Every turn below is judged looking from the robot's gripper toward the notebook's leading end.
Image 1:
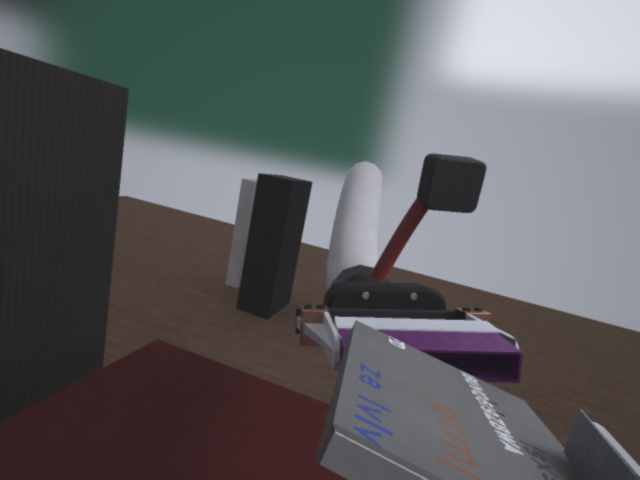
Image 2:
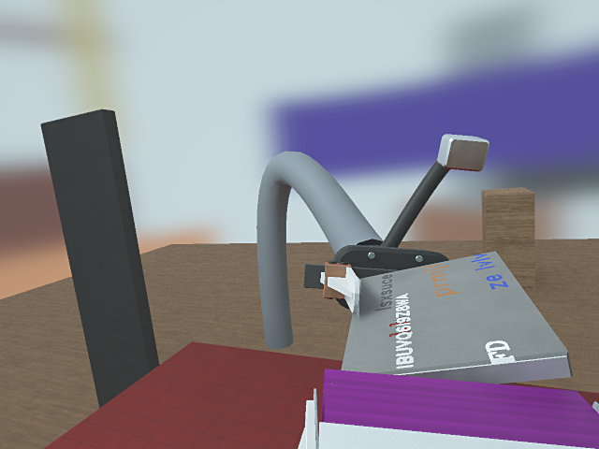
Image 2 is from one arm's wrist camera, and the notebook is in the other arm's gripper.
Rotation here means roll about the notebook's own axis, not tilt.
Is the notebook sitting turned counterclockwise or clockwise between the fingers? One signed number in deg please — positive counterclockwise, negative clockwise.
-22

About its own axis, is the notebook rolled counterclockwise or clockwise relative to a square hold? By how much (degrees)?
clockwise, 22°
